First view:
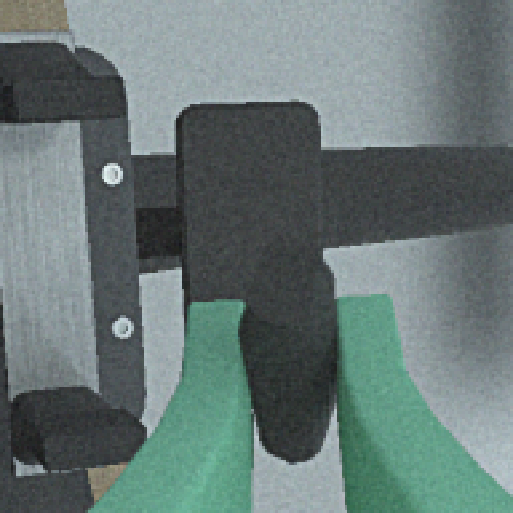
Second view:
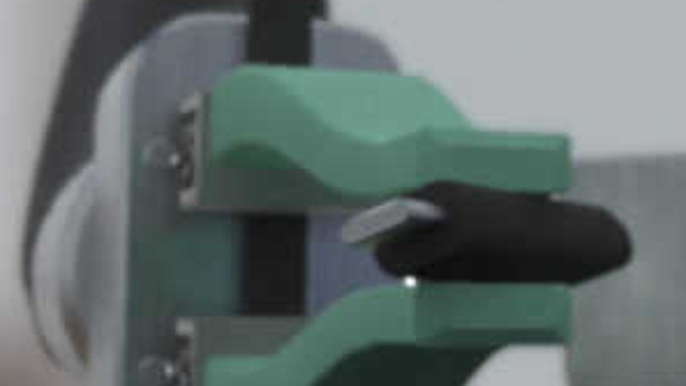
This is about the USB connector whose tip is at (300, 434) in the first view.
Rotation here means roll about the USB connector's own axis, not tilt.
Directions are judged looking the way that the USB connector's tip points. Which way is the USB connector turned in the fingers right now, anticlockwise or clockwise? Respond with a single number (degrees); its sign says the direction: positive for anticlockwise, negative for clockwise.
-19
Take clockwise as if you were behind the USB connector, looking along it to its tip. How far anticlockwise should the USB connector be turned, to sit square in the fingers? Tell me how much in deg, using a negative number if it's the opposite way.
19
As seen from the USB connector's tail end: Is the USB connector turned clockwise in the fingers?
Yes
